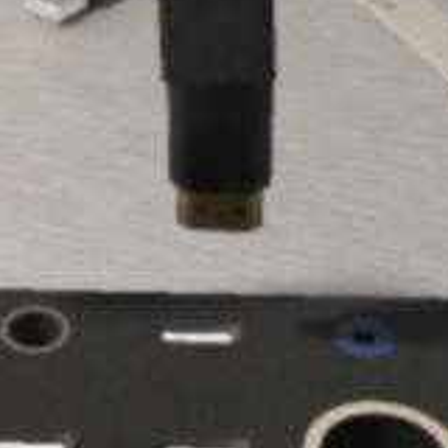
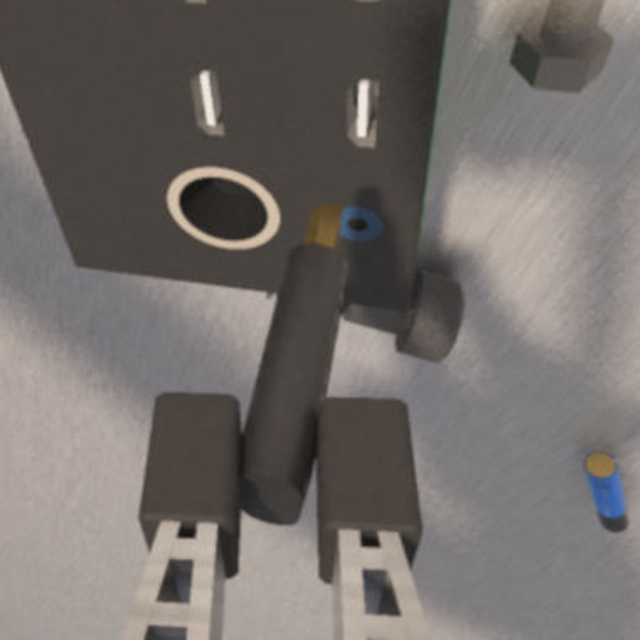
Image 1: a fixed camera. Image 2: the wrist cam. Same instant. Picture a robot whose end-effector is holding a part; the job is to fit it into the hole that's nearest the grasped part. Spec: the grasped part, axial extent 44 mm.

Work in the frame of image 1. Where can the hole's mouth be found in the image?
[197, 333]

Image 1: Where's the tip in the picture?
[219, 224]

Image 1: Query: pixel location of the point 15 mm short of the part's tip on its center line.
[219, 148]

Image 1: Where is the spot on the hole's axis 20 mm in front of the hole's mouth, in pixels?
[197, 239]

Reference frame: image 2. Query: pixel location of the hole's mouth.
[361, 114]

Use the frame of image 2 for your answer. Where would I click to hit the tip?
[325, 233]

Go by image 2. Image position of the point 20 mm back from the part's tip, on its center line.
[303, 339]

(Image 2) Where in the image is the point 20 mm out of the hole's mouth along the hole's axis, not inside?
[345, 196]

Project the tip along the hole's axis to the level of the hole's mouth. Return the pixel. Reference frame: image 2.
[347, 129]

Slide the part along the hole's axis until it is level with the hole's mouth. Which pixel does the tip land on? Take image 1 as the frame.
[218, 343]

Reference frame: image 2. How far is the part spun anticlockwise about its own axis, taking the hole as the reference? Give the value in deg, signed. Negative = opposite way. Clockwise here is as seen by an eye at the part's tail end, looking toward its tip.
-2

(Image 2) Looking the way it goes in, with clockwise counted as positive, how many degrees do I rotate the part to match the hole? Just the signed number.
-2

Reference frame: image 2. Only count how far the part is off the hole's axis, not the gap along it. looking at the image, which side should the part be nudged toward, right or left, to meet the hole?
right

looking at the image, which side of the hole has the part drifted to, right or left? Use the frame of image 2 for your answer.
left

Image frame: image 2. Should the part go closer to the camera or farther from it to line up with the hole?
Closer

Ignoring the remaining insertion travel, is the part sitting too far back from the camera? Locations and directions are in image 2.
Yes.

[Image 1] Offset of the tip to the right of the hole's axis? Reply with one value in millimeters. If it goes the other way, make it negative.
+4

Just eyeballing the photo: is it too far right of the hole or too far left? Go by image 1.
It's too far right.
